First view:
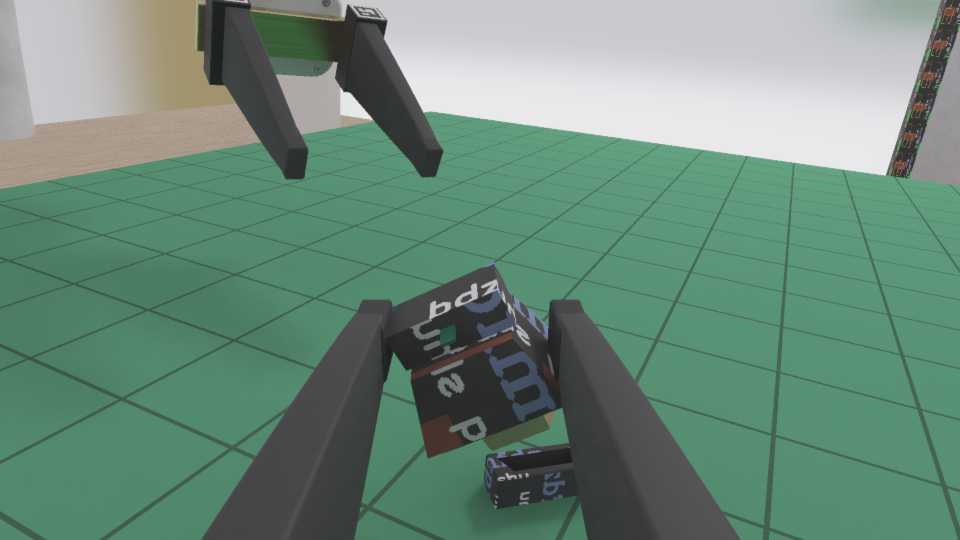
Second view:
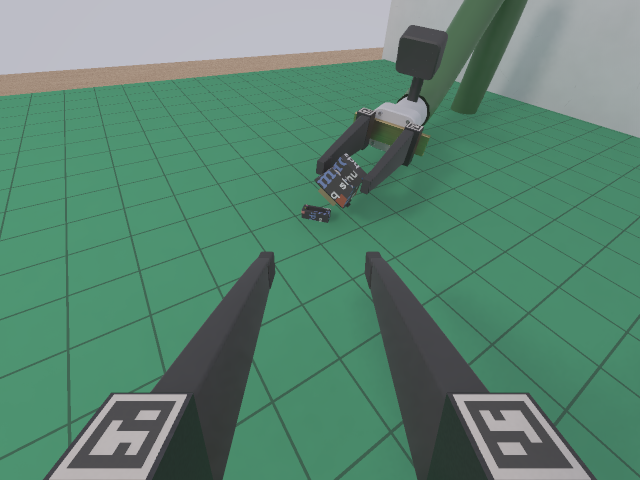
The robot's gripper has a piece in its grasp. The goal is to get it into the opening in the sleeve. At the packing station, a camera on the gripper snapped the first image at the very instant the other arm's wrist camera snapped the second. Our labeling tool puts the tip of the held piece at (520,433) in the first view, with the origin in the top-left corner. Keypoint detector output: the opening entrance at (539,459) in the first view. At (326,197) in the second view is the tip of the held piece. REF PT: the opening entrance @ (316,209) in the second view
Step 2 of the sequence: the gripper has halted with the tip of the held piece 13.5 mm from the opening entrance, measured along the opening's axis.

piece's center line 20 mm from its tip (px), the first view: (488,380)
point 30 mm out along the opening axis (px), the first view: (551,368)
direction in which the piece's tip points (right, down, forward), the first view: [0.44, 0.79, 0.43]
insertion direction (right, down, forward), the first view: [-0.07, 0.93, 0.37]
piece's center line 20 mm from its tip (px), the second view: (337,185)
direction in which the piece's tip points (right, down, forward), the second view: [-0.52, 0.50, 0.69]
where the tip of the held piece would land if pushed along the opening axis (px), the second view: (325,208)
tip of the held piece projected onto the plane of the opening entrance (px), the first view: (515,474)

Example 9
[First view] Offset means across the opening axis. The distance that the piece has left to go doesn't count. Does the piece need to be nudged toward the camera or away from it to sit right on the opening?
Away from it

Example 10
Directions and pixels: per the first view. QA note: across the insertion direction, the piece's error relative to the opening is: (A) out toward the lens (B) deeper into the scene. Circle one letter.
A

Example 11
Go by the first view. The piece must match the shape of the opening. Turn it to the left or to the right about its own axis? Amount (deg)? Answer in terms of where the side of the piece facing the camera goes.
17° right

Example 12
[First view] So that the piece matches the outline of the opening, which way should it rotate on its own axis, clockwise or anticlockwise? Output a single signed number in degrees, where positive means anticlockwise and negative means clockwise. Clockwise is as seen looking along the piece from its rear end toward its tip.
17

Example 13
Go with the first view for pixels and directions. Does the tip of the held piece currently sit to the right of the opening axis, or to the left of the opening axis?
left

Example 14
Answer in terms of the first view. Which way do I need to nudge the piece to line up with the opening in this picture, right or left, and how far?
Right, 6.2 mm

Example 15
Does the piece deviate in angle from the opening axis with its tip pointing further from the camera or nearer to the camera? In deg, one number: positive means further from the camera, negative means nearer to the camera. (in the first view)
12

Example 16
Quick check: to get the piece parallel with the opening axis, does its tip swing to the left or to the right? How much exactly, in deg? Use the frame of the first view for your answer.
28° left

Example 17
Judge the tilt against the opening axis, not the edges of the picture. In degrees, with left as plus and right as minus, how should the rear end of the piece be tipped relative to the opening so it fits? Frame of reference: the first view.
-28°

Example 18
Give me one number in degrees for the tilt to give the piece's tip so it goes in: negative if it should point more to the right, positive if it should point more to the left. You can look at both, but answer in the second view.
-29°

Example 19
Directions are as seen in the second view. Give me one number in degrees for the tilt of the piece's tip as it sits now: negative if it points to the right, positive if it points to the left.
+29°

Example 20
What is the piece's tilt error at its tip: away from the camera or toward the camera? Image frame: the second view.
The tip is off by 10° away from the camera.
